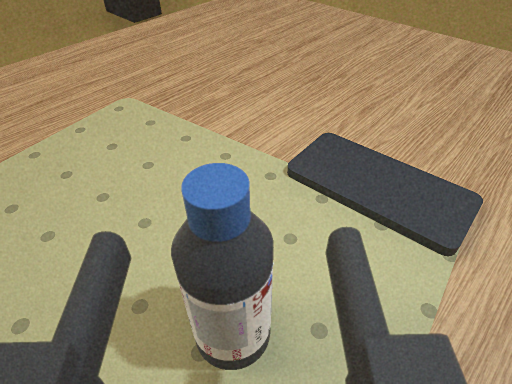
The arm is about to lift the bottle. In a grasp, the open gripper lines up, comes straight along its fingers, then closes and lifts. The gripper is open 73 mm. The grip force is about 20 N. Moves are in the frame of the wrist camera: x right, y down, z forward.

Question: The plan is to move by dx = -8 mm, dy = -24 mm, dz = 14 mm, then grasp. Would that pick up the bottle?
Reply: Yes

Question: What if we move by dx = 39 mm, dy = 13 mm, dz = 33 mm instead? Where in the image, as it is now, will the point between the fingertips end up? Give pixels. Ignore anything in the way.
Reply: [317, 262]

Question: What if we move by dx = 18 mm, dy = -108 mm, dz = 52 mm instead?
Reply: [271, 20]

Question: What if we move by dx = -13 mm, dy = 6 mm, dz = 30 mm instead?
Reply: [204, 249]

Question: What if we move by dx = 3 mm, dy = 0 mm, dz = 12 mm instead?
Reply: [236, 240]

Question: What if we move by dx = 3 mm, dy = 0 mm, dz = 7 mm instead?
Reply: [236, 242]

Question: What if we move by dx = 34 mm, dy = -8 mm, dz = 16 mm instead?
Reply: [312, 220]

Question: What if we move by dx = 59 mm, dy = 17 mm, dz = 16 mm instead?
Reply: [374, 281]
